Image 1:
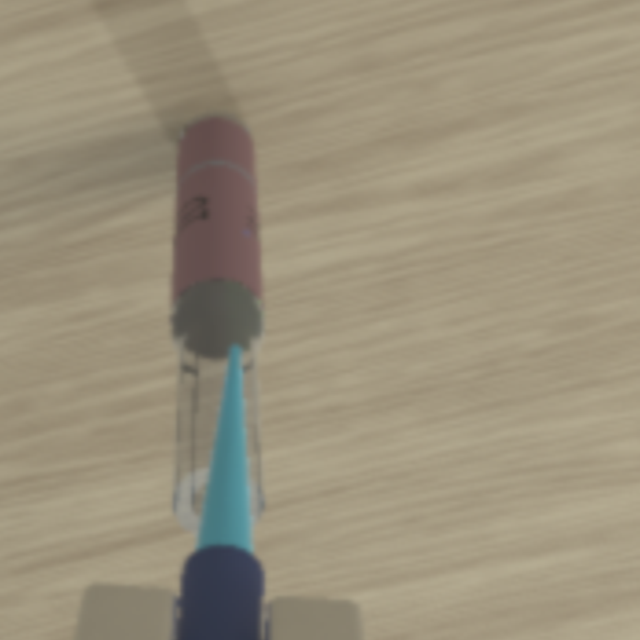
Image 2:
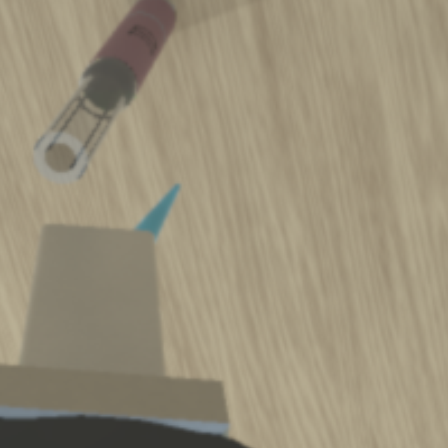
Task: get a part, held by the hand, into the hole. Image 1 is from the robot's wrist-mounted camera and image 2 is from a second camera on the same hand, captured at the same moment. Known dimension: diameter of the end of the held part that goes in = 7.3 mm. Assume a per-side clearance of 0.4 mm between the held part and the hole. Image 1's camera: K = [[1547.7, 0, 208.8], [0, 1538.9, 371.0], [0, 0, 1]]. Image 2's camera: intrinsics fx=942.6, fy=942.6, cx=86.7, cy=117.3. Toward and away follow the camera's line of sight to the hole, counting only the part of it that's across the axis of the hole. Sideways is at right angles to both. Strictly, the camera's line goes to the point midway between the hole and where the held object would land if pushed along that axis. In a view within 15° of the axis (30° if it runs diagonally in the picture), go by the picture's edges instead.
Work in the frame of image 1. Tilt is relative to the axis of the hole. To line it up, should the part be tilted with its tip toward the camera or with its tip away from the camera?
Tilt it 5.8° with its tip away from the camera.
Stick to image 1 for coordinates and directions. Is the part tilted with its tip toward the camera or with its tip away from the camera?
It's tilted 5.8° with its tip toward the camera.
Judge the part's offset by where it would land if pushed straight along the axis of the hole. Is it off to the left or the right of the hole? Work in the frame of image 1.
right
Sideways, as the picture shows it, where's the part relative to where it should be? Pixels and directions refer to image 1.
Too far right
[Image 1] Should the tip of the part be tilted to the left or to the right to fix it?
The tip should be tilted to the left.
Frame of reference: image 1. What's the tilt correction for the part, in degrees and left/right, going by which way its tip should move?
2.7° left
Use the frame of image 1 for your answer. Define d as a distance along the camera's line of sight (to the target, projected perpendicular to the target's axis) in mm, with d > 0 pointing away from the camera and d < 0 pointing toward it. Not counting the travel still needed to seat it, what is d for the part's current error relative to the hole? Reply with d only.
-29.7
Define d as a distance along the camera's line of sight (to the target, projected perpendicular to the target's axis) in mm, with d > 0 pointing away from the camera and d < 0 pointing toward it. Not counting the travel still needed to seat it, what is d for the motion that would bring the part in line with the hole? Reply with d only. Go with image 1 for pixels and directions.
29.7
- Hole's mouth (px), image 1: (218, 503)
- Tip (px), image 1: (235, 349)
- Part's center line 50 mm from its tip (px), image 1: (220, 611)
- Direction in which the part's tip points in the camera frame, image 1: [0.05, -0.61, 0.79]
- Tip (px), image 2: (177, 186)
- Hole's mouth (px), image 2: (60, 158)
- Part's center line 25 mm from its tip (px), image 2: (148, 229)
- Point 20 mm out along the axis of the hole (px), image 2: (36, 192)
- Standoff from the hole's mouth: 3.8 mm
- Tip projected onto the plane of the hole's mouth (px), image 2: (180, 179)
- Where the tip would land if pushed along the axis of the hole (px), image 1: (235, 335)
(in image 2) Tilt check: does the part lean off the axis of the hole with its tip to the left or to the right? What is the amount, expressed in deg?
Right, 6.4 deg
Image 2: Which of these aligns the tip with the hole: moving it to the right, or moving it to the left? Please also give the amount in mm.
Left, 28.2 mm
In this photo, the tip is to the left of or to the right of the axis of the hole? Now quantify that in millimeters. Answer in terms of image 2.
Right, 28.2 mm
